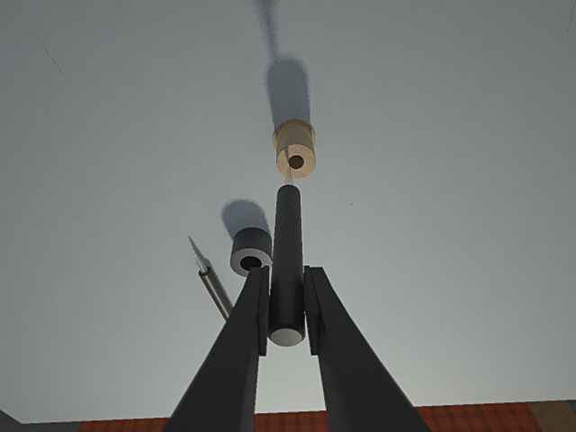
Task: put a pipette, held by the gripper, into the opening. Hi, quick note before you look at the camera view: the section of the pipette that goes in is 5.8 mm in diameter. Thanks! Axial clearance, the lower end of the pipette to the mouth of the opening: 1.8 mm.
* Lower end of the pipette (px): (289, 167)
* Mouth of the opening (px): (296, 162)
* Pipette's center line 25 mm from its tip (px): (288, 194)
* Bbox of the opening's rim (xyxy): [288, 155, 304, 169]
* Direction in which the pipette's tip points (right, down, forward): [0.02, -0.61, 0.79]
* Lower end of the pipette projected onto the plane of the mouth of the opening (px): (289, 165)
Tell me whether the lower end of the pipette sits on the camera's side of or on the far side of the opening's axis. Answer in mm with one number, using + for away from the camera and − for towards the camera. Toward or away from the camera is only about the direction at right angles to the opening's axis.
1.5
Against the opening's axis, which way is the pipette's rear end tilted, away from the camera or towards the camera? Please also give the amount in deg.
1.3° towards
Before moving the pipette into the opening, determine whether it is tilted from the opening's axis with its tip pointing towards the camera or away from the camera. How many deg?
1.3° away
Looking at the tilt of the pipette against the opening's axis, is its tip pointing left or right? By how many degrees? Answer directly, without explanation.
1.8° right
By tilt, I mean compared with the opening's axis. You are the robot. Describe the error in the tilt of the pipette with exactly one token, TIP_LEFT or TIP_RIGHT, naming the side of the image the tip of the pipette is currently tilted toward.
TIP_RIGHT
